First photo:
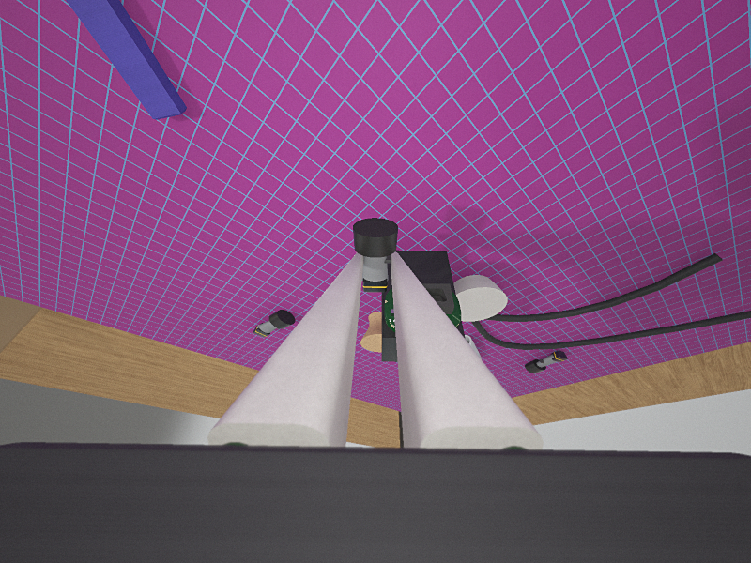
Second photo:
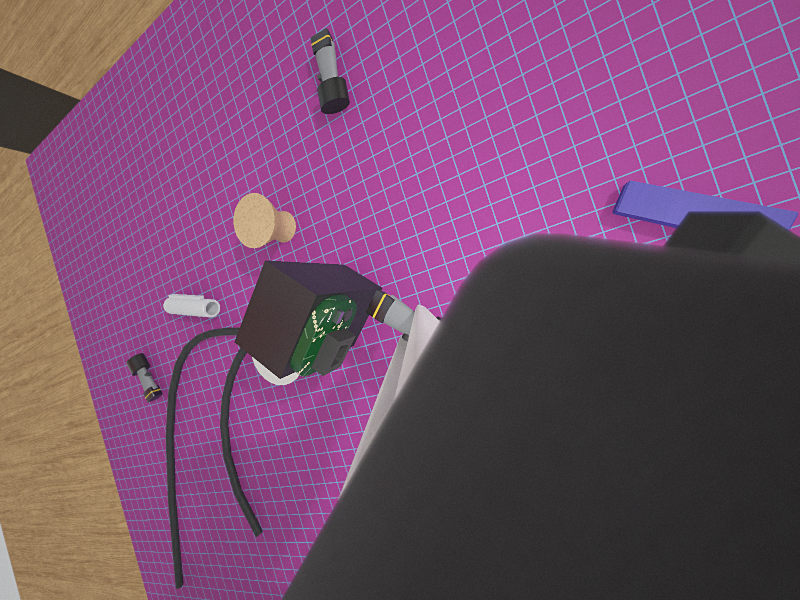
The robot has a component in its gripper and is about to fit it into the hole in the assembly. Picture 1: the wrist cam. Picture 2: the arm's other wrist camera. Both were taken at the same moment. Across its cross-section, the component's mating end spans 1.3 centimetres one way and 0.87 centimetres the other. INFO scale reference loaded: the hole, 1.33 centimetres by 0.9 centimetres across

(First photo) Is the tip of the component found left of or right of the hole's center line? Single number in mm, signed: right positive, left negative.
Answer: -33.2
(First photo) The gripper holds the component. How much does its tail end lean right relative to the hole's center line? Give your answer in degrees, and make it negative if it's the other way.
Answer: 1
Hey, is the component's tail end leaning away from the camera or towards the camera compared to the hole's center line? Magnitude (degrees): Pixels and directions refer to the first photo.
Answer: Towards, 2°
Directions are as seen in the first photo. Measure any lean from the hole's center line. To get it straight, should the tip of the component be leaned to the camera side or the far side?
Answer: Lean it 2° to the camera side.
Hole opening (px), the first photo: (434, 294)
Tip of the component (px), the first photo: (374, 286)
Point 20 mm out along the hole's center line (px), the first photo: (440, 270)
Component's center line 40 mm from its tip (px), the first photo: (375, 232)
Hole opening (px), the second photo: (340, 355)
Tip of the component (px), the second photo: (375, 300)
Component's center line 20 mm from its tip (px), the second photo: (408, 322)
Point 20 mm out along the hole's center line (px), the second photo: (371, 378)
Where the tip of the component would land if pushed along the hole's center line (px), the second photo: (371, 298)
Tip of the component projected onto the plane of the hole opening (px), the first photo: (374, 288)
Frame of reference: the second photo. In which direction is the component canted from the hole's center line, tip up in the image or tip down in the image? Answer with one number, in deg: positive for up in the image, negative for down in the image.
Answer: 1
